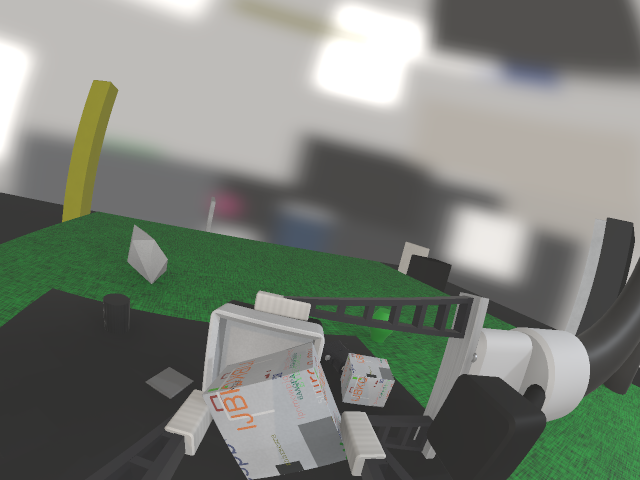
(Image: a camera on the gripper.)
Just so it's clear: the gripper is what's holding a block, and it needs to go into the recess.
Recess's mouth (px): (258, 374)
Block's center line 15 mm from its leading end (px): (280, 412)
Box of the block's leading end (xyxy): [227, 341, 340, 437]
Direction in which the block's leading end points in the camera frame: [-0.05, 0.09, 0.99]
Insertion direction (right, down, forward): [-0.05, 0.03, 1.00]
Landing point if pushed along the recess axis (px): (286, 384)
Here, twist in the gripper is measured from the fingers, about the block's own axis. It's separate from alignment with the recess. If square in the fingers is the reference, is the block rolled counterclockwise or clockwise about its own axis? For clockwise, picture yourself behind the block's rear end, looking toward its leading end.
Counterclockwise
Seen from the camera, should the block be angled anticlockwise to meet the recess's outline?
No
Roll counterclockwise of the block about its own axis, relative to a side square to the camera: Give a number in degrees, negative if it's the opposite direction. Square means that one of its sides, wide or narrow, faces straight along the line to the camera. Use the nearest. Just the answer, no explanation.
31
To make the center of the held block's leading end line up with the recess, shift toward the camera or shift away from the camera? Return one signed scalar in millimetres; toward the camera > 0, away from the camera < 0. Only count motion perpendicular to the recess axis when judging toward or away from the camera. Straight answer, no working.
0.5
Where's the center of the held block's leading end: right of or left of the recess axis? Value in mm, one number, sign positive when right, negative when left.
11.8
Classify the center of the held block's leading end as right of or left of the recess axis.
Right
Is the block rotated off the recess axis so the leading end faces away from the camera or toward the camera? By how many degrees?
3° away
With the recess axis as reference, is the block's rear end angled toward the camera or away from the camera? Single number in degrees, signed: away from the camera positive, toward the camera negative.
-3
